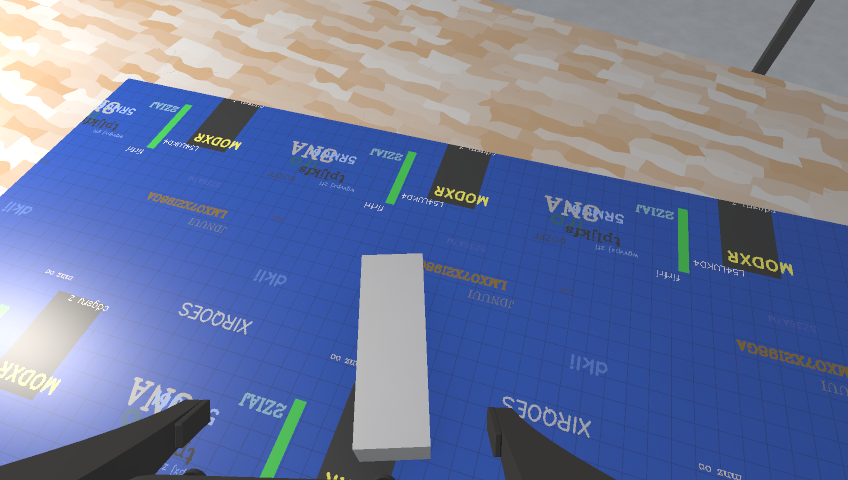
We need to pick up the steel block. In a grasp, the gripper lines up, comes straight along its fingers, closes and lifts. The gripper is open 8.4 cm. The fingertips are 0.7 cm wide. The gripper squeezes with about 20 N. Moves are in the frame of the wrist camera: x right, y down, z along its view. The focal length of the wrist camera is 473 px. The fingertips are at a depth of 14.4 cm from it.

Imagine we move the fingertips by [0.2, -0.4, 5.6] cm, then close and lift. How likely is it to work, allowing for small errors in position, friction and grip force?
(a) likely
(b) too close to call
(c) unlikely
a
